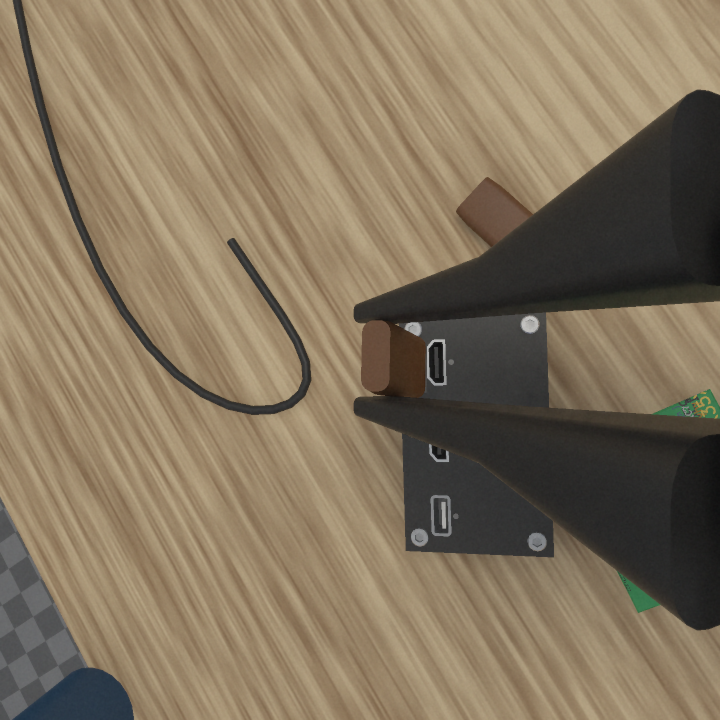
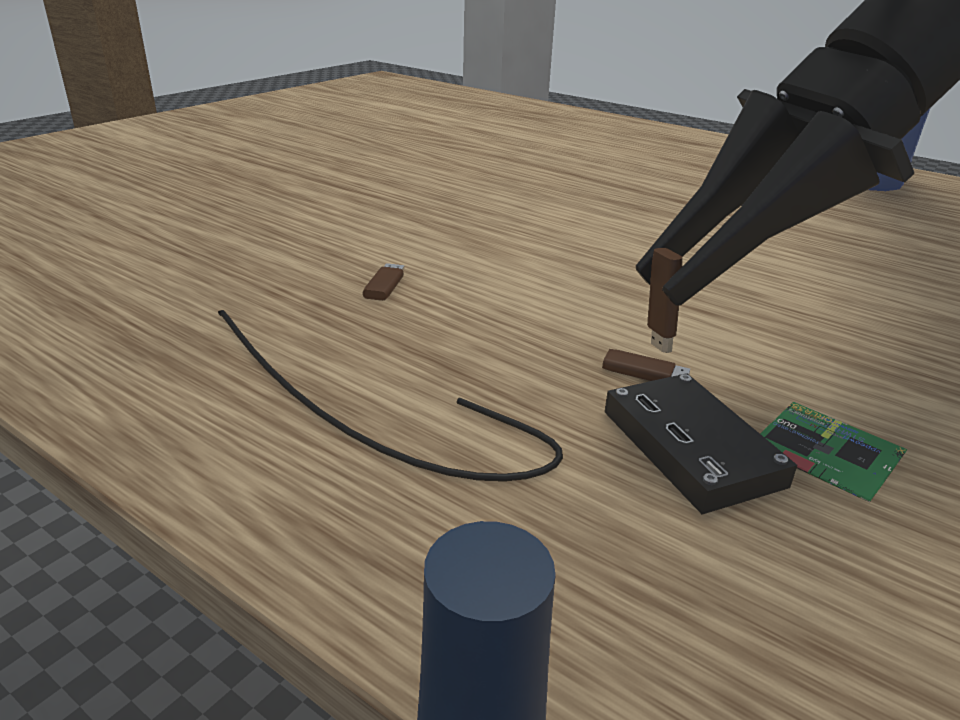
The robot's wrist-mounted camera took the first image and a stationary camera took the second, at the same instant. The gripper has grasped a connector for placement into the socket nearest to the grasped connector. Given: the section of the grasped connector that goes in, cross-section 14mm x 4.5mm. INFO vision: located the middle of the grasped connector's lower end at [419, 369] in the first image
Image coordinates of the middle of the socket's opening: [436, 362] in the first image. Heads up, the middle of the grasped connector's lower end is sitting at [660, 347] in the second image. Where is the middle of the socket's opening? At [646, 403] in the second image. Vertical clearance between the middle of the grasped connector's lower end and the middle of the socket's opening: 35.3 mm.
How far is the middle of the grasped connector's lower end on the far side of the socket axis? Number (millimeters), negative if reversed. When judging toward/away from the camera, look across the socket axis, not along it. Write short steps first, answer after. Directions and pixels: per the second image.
Tip at [660, 347], socket at [646, 403]
Gap along the axis ≈ 35.3 mm
Pushed straight in, it lands at [649, 405]
Its miss has a component of 1.7 px to the near side
Scale that way ≈ 1.05 px/mm
Offset = 1.7 / 1.05 = 1.6 mm
=> -1.6
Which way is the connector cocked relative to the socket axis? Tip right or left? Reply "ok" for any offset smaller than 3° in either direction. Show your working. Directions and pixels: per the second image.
Tip at [660, 347]
30 mm back along its center line: [664, 291]
If it were straight, that would be at [670, 292]
The difference has a component of 5.4 px left
At about 2.15 px/mm, that's 5.4 / 2.15 = 2.5 mm
Its tail end leans asin(2.5 / 30) = 5° that way, so its tip points right
=> Right
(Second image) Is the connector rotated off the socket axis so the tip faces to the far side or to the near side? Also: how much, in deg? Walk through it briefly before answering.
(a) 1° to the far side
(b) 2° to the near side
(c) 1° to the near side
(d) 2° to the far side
Tip at [660, 347]
30 mm back along its center line: [664, 291]
If it were straight, that would be at [670, 292]
The difference has a component of 0.9 px to the far side
At about 0.88 px/mm, that's 0.9 / 0.88 = 1.0 mm
Its tail end leans asin(1.0 / 30) = 2° that way, so its tip points to the near side
=> b
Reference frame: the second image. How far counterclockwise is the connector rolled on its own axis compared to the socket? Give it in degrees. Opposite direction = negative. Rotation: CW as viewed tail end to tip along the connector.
-2
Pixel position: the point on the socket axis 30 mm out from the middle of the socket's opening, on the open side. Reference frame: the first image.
[422, 362]
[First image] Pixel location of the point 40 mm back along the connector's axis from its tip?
[385, 358]
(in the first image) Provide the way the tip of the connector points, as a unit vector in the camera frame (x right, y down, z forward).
[0.30, 0.08, 0.95]
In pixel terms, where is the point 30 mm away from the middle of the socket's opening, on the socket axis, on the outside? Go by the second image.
[655, 354]
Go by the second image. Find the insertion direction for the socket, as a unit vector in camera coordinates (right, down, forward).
[-0.03, 0.85, 0.52]
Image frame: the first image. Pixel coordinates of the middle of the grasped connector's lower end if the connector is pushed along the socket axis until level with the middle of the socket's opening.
[436, 368]
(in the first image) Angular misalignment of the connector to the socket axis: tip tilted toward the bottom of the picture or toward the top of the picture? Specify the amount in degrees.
Down, 4°
